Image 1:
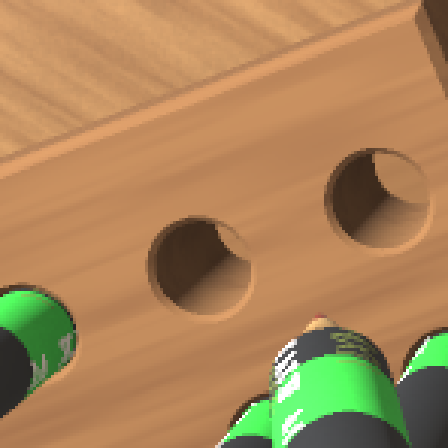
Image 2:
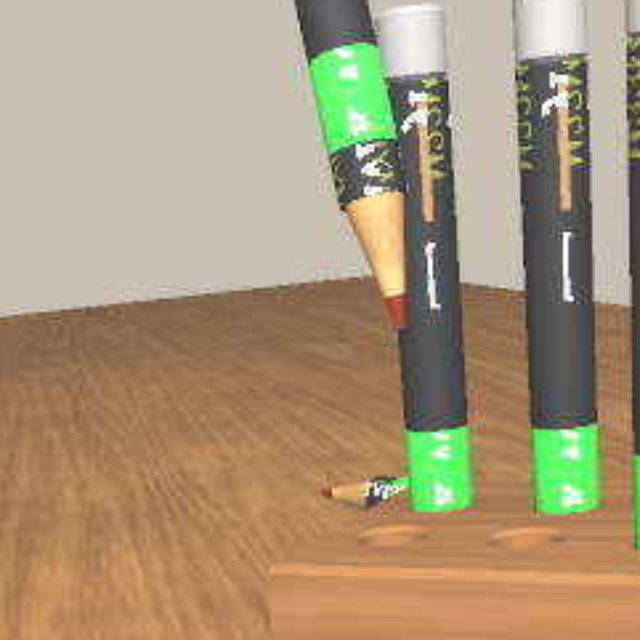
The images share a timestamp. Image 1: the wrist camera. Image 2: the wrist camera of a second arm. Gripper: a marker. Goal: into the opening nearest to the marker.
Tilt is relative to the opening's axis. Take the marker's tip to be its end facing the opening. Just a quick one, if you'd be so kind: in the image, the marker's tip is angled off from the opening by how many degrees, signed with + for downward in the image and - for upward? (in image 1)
-3.4°
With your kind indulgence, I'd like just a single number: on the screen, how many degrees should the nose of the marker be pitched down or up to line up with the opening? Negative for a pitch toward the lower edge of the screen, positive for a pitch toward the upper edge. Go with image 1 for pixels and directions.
-3.4°
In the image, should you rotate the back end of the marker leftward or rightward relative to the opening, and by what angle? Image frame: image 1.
Leftward, 14.7°
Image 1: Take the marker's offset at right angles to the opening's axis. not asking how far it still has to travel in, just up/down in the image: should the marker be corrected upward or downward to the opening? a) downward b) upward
b
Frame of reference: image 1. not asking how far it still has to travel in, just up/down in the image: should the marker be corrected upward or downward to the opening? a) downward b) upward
b
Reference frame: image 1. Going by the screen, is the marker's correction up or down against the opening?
The correction is up on the screen.
